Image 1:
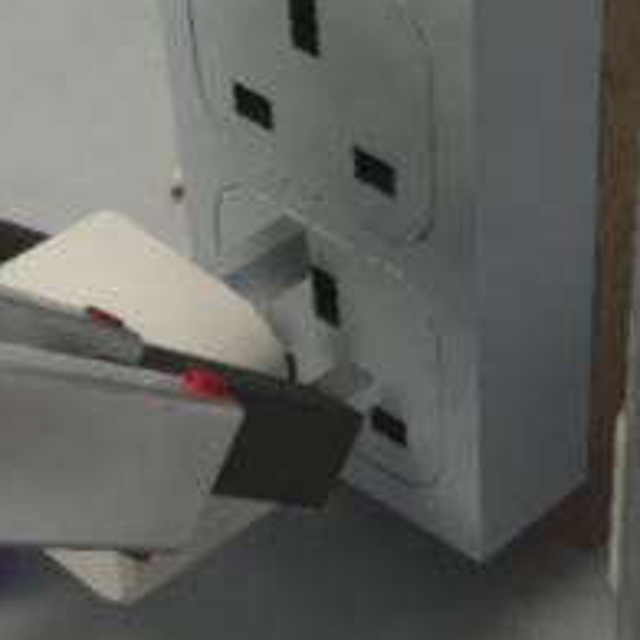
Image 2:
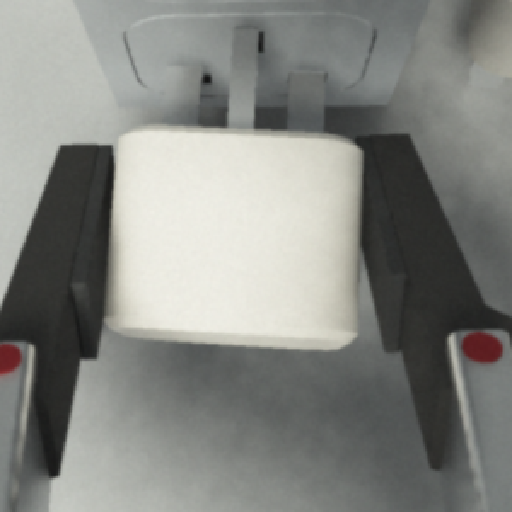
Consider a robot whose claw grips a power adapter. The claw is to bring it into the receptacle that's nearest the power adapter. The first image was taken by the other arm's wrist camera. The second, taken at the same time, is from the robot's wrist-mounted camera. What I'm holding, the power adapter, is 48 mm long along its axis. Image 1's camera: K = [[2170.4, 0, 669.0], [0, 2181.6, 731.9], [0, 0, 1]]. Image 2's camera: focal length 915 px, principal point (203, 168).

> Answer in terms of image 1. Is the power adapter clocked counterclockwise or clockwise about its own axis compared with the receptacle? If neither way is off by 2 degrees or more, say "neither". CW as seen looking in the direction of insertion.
neither
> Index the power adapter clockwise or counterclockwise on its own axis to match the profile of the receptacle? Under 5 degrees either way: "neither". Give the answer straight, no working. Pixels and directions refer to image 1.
neither
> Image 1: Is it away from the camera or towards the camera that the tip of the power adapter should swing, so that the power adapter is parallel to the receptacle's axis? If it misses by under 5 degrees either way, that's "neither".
neither
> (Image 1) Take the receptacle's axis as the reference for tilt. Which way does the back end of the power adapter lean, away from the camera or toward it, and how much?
Away from the camera, 4 degrees.
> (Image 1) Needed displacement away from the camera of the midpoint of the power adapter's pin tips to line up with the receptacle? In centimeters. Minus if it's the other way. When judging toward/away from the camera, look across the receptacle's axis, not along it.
0.71
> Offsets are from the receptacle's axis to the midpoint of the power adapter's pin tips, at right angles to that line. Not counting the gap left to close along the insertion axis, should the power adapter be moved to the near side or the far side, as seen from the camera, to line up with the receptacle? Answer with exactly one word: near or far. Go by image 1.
far
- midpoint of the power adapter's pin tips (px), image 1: (305, 288)
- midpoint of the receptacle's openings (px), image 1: (328, 340)
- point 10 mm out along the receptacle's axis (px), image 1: (278, 373)
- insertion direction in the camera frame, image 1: [0.62, -0.57, 0.55]
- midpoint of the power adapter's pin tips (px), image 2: (246, 51)
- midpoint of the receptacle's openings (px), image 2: (249, 59)
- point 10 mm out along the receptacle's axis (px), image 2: (249, 111)
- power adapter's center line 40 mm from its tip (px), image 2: (232, 285)
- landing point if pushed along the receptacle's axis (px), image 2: (245, 35)
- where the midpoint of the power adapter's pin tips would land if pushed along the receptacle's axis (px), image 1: (321, 278)
